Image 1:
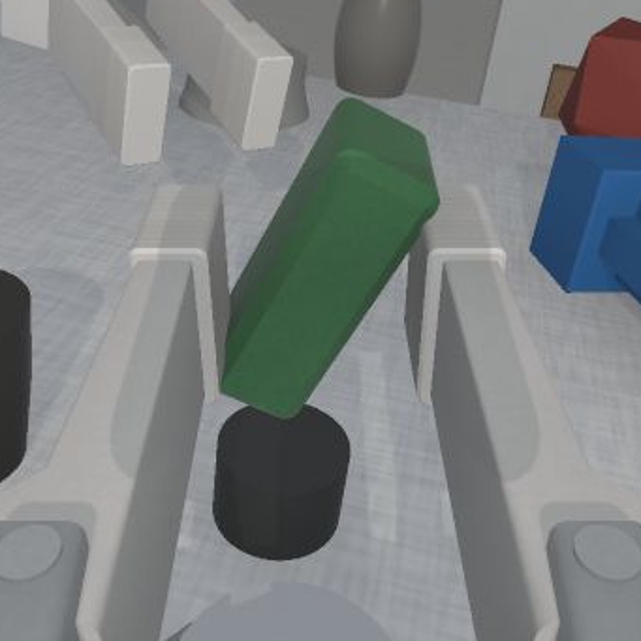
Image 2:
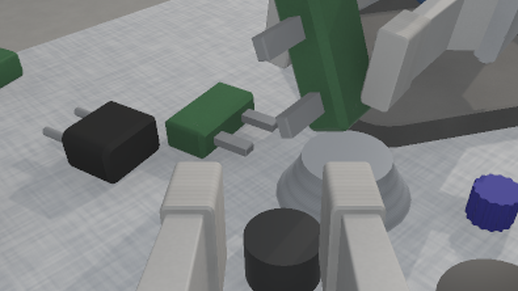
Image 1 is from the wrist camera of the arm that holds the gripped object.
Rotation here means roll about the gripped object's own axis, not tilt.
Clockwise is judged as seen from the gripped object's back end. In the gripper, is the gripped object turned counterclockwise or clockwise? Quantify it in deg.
Clockwise, 28°
